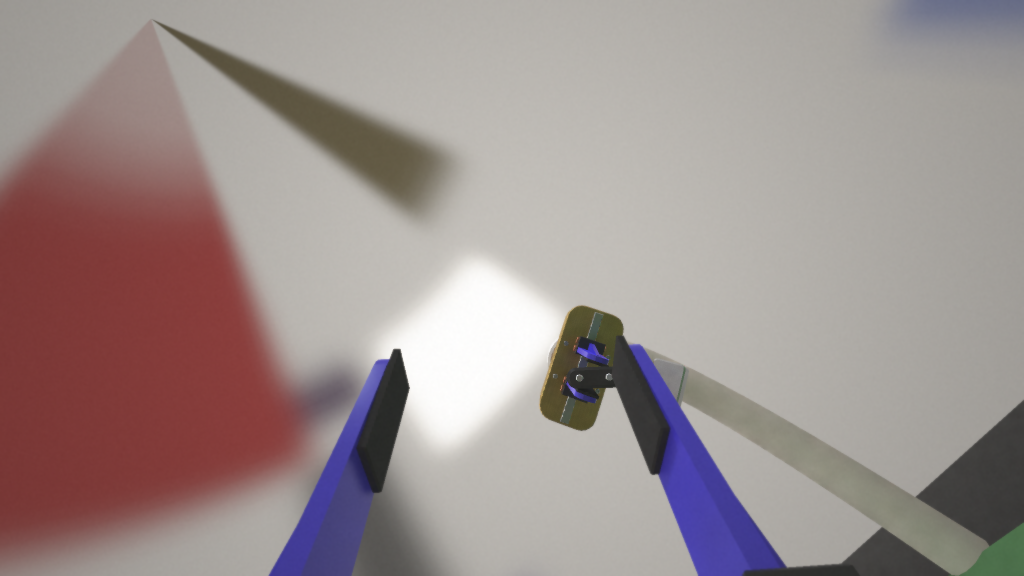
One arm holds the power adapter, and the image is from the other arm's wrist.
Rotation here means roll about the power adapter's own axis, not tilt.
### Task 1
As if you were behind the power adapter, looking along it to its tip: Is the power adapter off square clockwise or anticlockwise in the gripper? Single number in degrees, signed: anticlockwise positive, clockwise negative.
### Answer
-22
